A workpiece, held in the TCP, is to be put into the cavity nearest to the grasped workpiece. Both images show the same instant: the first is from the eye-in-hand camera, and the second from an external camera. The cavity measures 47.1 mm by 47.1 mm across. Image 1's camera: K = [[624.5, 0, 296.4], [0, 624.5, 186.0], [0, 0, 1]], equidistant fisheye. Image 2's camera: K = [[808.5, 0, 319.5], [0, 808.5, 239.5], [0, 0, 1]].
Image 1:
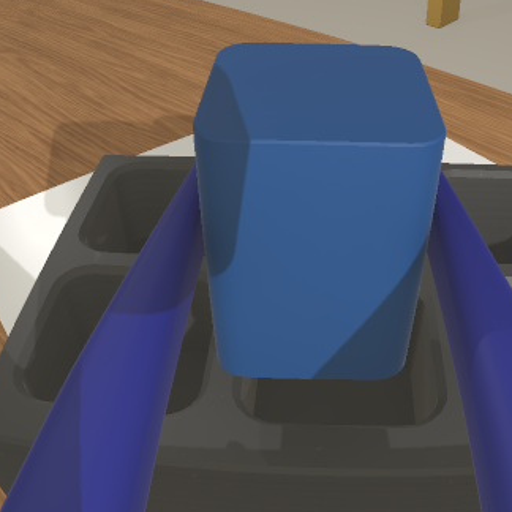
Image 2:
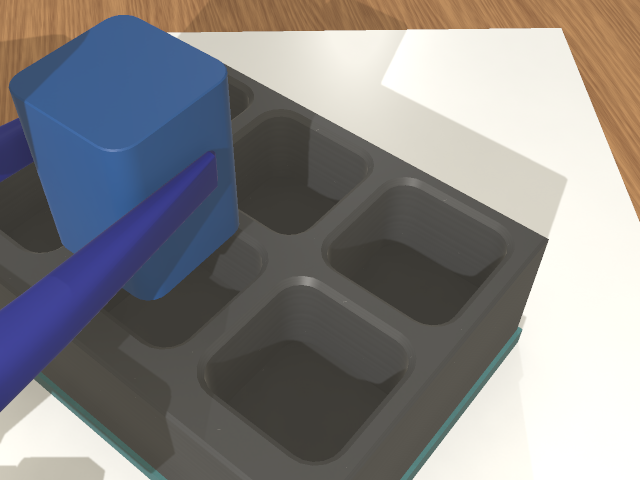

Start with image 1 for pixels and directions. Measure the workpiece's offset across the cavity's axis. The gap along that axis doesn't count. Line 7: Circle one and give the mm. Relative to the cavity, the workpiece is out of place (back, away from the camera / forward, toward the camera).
Back, away from the camera, 1 mm
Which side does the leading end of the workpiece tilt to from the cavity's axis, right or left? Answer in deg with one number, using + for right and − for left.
-1
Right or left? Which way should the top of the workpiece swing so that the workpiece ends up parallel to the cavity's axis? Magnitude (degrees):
1 deg left
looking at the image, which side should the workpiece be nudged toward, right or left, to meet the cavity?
right
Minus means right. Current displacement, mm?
7 mm
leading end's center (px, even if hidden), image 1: (311, 310)
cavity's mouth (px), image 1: (340, 343)
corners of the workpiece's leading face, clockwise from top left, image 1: (234, 252), (389, 255), (405, 379), (215, 375)
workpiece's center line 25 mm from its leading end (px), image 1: (314, 230)
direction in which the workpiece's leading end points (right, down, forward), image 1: [-0.01, 0.82, 0.57]
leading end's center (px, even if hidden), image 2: (151, 230)
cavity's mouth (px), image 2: (168, 264)
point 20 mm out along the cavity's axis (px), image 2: (159, 222)
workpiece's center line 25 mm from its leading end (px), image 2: (139, 173)
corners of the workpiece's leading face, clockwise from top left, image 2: (53, 238), (151, 163), (246, 222), (151, 307)
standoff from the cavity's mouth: 10 mm
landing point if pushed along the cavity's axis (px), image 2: (155, 250)
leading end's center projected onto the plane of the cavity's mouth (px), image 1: (311, 337)
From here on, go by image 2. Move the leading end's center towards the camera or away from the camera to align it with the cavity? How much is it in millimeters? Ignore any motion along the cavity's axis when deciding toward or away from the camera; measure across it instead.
7 mm towards
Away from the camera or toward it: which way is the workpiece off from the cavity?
away
